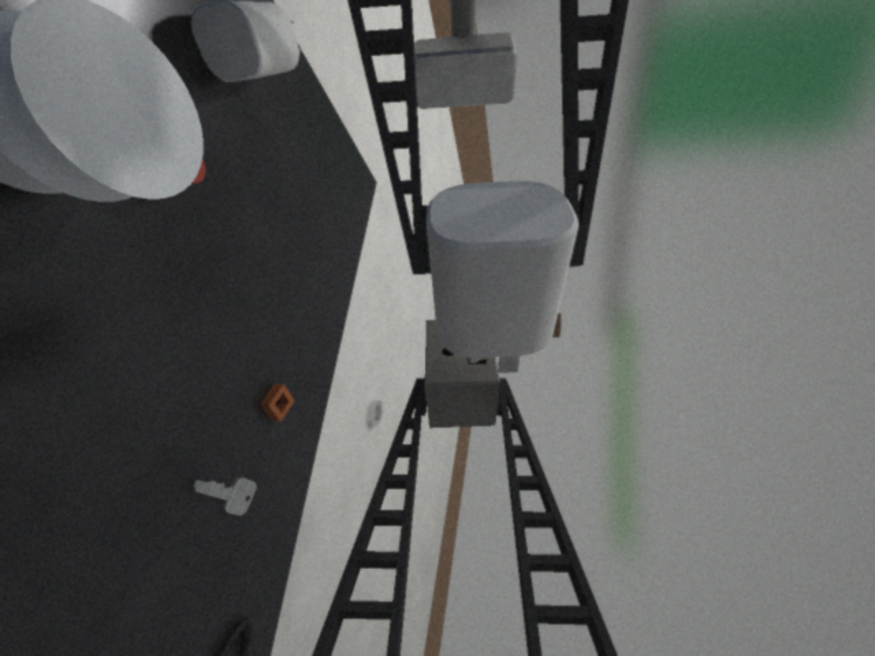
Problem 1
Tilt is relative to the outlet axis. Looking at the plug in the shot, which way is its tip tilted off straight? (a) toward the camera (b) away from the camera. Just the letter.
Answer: b
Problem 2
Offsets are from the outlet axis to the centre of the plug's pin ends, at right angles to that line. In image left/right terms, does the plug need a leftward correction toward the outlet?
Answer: Yes
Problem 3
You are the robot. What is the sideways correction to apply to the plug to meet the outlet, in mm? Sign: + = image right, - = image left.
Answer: -9.9 mm
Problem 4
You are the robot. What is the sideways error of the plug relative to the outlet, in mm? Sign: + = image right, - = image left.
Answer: +9.9 mm
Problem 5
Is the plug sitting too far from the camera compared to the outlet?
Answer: No
